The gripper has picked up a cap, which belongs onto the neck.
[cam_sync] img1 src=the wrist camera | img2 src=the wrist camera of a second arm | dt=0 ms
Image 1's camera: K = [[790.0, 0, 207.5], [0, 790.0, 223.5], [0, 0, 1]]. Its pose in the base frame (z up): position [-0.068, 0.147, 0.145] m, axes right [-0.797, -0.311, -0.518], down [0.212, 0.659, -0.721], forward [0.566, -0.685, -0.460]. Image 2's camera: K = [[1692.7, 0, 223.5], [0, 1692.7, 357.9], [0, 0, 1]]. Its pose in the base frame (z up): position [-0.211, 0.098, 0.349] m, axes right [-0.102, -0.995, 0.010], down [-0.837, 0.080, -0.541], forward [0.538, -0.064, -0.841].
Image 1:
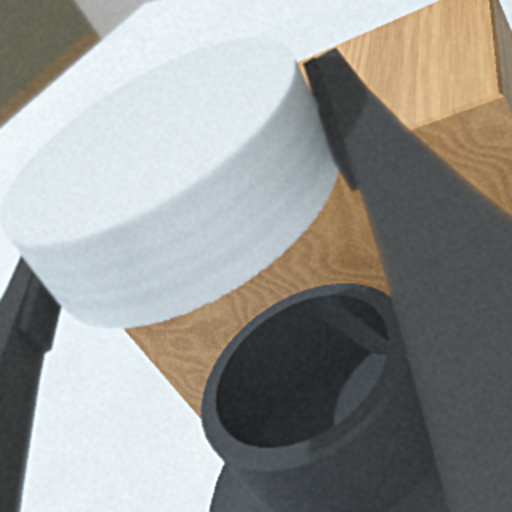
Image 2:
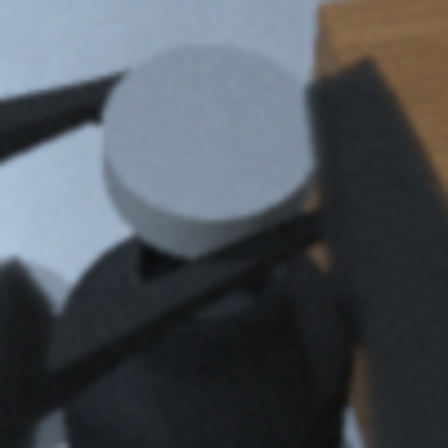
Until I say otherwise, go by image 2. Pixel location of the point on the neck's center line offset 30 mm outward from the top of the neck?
(205, 168)
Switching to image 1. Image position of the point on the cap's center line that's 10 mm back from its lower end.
(154, 151)
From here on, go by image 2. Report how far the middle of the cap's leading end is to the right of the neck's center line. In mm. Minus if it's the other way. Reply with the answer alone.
0.7
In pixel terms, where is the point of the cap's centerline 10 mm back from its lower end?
(210, 139)
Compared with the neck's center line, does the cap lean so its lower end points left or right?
Left
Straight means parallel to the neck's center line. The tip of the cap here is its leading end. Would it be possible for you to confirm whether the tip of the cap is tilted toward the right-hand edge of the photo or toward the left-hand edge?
It is tilted toward the left-hand edge.
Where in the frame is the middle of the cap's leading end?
(209, 171)
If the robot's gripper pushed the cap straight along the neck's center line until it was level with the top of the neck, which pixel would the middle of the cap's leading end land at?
(208, 262)
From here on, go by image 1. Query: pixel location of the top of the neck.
(298, 365)
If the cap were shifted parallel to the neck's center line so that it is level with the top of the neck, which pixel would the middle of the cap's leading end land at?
(300, 361)
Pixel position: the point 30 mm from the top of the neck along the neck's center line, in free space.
(186, 213)
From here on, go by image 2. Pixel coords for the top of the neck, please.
(205, 262)
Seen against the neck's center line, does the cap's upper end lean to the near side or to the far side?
Near side
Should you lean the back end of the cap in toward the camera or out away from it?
away
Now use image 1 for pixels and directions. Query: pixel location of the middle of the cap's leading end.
(193, 214)
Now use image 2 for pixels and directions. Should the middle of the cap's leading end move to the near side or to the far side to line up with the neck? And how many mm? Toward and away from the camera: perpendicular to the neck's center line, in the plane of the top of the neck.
Far side, 0.1 mm
